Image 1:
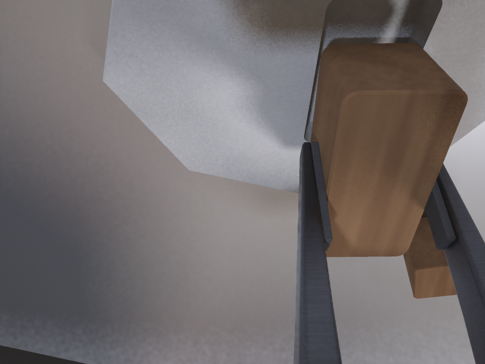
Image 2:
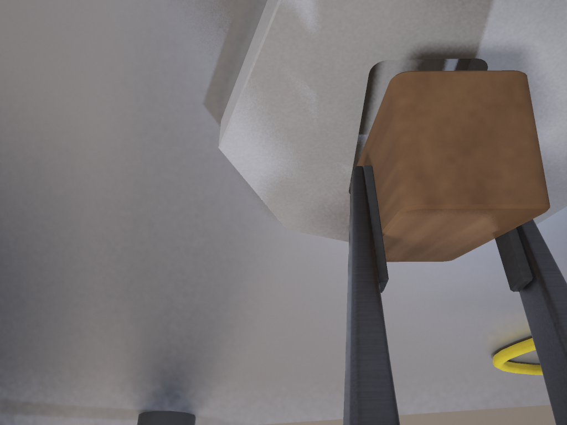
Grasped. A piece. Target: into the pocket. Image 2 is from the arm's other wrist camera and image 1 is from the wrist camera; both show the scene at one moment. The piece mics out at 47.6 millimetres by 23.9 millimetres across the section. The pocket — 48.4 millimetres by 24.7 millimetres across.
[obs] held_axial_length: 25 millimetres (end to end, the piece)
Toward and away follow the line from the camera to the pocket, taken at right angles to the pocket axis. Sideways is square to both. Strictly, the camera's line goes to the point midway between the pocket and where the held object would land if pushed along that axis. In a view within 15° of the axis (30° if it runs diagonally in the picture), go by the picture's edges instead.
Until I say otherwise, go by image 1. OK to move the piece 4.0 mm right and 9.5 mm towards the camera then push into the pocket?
Not yet. Swing the piece's tail end 6° left and 16° away from the camera, pivoting on its leading end. Then make that move, and push it straight in.
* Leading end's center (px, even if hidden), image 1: (355, 129)
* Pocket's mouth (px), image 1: (360, 83)
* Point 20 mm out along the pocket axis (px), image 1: (375, 143)
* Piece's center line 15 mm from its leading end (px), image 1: (369, 163)
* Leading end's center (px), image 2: (422, 132)
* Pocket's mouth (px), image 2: (407, 140)
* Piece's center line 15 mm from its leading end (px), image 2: (429, 196)
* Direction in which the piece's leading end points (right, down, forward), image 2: [0.00, -0.96, 0.28]
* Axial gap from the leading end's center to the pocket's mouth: 7.0 mm
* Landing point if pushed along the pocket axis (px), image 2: (417, 109)
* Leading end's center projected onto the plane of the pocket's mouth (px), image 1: (351, 111)
